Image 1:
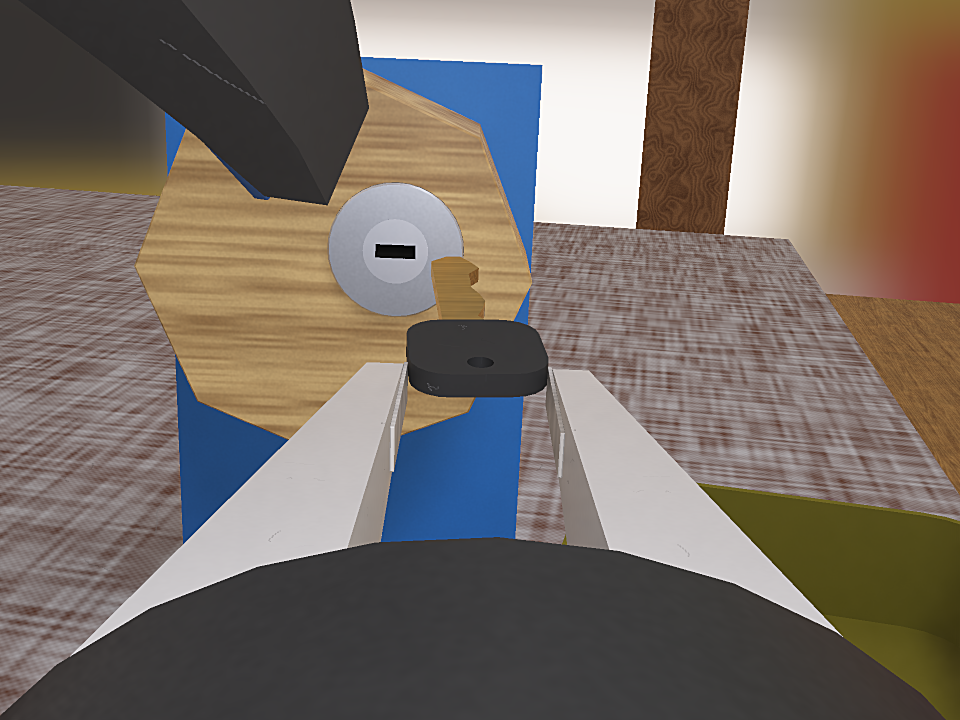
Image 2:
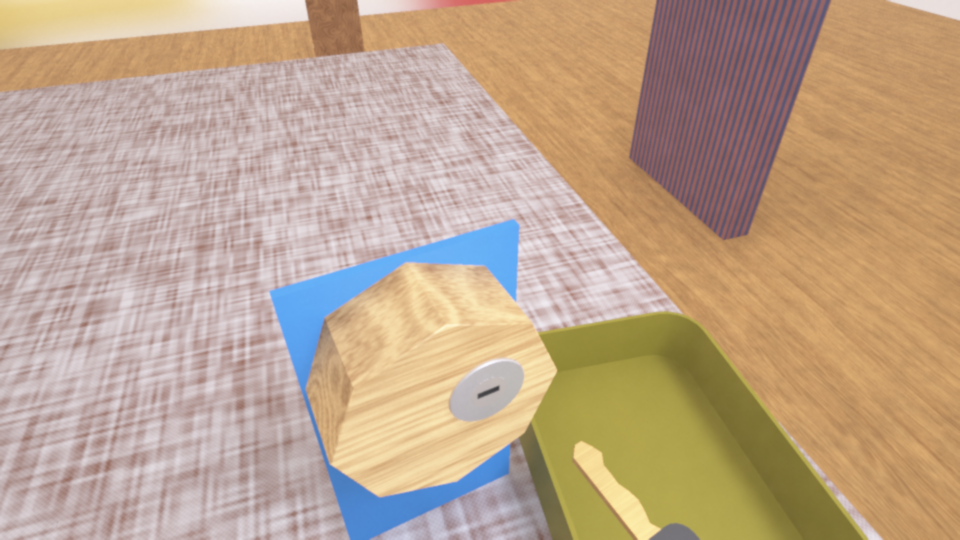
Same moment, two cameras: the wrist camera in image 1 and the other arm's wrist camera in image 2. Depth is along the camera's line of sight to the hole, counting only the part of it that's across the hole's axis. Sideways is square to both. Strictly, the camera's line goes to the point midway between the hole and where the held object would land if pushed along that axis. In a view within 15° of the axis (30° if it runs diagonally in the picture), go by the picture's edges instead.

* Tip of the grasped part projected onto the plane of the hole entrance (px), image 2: x=521, y=369
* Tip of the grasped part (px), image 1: x=452, y=263
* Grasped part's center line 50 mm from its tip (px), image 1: x=479, y=372
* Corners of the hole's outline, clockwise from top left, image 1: x=375, y=244, x=415, y=245, x=415, y=259, x=375, y=257
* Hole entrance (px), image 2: x=488, y=392
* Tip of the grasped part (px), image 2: x=577, y=445
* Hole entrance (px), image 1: x=395, y=251
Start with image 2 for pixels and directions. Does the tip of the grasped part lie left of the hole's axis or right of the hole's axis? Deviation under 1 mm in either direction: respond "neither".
Right
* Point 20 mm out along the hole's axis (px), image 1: x=388, y=270
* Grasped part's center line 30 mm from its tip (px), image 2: x=643, y=527
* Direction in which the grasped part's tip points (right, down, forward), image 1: [-0.10, -0.41, 0.91]
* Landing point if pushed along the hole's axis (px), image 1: x=456, y=229
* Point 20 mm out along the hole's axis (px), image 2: x=515, y=433
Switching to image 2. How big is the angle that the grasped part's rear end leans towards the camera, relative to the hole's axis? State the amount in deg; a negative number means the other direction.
-9
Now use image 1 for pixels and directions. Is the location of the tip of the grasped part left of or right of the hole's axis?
Right
